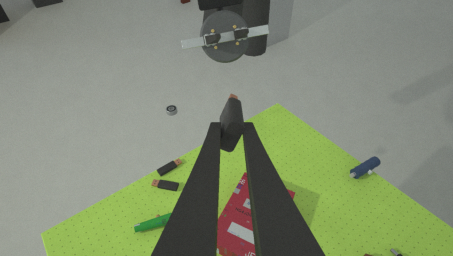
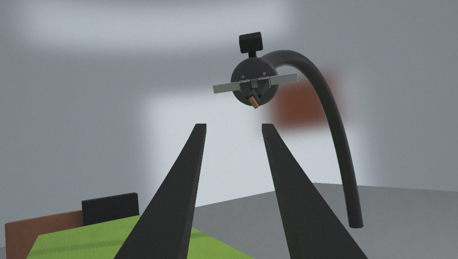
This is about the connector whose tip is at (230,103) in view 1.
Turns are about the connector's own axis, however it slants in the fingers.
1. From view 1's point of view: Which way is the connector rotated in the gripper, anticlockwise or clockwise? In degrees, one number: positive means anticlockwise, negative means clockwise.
-24.4
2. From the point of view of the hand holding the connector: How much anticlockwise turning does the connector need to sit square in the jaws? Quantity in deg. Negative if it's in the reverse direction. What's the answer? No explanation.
24.4
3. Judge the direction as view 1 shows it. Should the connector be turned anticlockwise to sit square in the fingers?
yes
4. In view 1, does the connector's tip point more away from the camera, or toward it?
away
